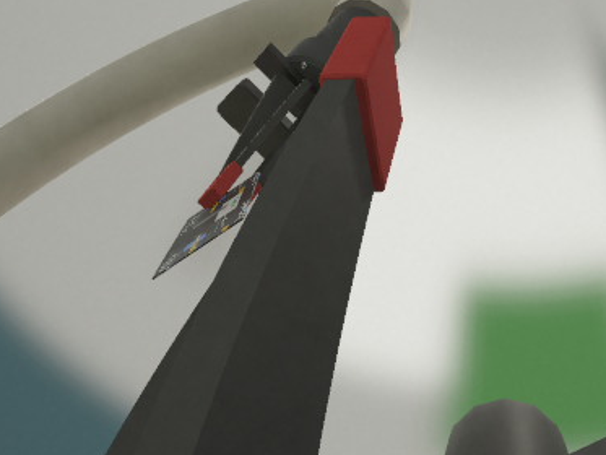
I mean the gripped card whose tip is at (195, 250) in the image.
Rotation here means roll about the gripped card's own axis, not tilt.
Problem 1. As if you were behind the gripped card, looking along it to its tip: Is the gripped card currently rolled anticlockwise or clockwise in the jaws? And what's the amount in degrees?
anticlockwise, 13°
